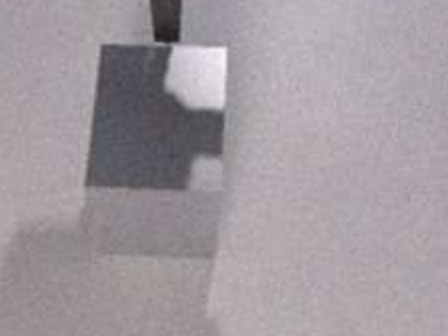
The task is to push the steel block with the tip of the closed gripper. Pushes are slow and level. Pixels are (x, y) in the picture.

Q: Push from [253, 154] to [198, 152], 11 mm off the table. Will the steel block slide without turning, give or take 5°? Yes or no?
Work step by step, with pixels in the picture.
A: In the picture, it goes mostly left.
The center of mass is at [160, 154]. Projected to the push's height, it's at [161, 179].
The push's line passes above the center of mass.
Pushing left, above the center of mass, turns it counterclockwise.
Answer: No
